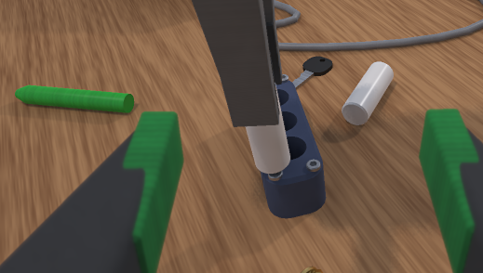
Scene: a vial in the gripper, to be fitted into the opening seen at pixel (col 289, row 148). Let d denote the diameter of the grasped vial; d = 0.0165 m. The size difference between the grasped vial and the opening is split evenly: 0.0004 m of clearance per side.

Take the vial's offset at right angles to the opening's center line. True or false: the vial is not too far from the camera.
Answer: True
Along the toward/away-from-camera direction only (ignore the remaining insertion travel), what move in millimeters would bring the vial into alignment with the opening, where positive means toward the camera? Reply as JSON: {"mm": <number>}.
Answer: {"mm": -12.4}
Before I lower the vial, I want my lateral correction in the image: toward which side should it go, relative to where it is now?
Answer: The right.
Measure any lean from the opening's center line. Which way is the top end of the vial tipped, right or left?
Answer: It's tipped left.
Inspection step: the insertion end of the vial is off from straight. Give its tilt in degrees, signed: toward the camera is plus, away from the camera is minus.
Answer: -6°
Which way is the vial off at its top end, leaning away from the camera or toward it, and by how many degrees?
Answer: Toward the camera, 6°
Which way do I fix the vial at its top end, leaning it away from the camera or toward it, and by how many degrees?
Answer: Away from the camera, 6°
